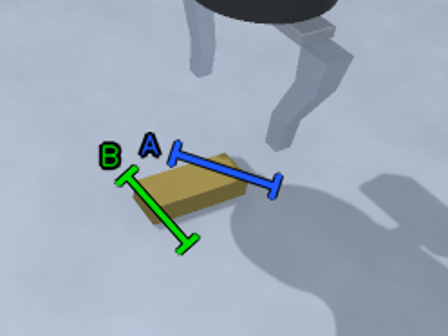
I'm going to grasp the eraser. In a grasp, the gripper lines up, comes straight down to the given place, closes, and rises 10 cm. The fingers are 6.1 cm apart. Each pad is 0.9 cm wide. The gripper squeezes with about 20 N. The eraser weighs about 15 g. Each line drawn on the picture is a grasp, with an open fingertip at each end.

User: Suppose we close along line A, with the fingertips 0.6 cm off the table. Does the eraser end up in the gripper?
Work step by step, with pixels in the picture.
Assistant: Open fingertips: [174, 153] and [275, 186]
Way in: clear.
The fingers overlap it by 0.7 cm from their tips.
They meet a corner or a slope.
That's too steep for friction to hold.
Answer: No.
